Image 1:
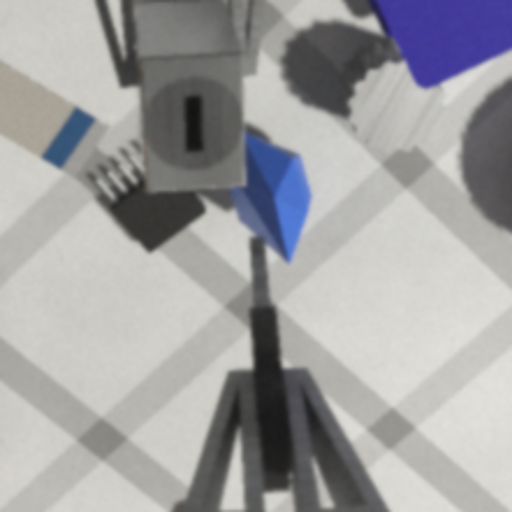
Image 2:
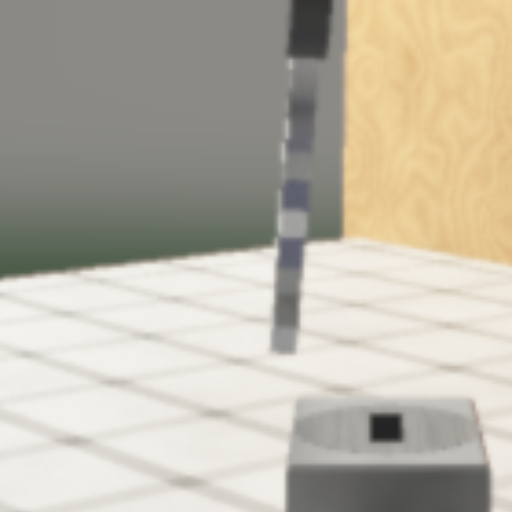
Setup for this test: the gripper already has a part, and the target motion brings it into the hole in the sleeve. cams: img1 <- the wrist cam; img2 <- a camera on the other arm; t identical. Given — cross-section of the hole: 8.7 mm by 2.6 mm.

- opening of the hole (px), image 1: [193, 124]
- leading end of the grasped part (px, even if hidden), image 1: [257, 252]
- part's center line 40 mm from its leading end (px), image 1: [271, 420]
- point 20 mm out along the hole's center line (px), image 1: [205, 183]
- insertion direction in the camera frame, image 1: [-0.10, -0.30, 0.95]
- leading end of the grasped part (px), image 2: [282, 350]
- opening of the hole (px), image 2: [386, 428]
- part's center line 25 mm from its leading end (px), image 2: [304, 68]
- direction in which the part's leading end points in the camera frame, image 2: [-0.08, 1.00, 0.05]
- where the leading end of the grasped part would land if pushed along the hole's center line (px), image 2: [282, 368]
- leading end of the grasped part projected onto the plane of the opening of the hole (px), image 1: [256, 247]
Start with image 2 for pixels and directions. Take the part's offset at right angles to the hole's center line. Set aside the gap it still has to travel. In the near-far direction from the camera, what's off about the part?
It's too far from the camera.
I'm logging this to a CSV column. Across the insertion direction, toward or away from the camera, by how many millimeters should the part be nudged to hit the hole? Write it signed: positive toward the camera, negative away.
20
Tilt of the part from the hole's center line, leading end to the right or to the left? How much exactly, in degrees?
left, 5°
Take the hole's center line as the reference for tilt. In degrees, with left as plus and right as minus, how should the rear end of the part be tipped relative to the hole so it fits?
+5°
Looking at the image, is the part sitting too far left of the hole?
Yes
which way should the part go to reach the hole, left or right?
right
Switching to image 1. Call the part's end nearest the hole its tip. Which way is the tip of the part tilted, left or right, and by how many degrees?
Right, 5 degrees
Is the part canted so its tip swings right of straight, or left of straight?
Right
